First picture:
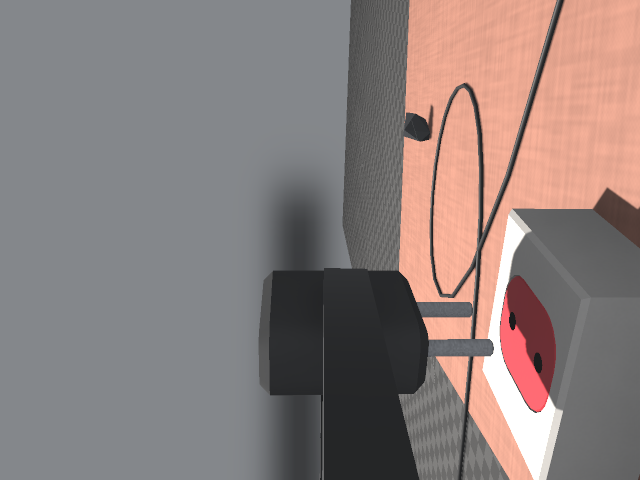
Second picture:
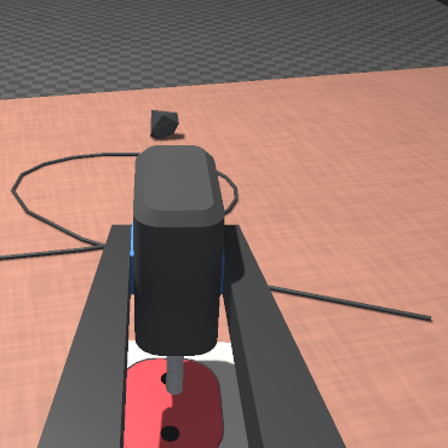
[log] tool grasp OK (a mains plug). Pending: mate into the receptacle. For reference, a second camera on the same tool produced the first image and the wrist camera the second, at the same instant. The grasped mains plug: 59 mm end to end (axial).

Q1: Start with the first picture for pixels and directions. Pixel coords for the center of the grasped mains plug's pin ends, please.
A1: (480, 327)
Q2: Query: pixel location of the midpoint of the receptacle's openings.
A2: (524, 340)
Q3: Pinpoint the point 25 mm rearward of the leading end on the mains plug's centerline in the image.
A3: (388, 328)
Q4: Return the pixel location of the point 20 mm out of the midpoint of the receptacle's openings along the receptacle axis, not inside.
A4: (449, 341)
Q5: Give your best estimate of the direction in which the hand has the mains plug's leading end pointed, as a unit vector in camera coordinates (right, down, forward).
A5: [1.00, 0.00, 0.05]
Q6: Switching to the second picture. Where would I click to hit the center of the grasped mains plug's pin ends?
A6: (173, 363)
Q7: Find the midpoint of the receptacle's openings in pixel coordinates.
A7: (169, 404)
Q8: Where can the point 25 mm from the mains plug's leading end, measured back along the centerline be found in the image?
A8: (174, 289)
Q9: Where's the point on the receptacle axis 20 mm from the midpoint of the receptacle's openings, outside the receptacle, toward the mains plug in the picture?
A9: (170, 349)
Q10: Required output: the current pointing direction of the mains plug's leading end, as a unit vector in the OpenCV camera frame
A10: [0.00, 0.90, 0.44]
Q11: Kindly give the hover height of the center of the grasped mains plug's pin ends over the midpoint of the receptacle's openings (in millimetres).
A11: 10.2
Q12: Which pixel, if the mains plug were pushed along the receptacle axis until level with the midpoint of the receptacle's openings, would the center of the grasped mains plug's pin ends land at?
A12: (172, 390)
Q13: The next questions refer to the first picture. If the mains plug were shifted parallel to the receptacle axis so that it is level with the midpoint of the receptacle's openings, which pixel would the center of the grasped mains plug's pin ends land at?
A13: (518, 327)
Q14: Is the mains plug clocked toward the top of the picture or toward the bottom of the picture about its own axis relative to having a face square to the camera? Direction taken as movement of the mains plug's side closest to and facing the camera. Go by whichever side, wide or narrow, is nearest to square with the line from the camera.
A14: down
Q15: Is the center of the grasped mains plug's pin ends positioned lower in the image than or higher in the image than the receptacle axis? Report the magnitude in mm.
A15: 3.6 mm higher
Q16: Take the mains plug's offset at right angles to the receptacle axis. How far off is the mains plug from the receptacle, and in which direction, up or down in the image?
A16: 3.6 mm up
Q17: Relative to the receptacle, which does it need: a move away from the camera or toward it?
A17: toward
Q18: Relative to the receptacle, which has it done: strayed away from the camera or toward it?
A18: away
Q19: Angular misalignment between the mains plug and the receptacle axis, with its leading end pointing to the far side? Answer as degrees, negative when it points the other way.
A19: 0
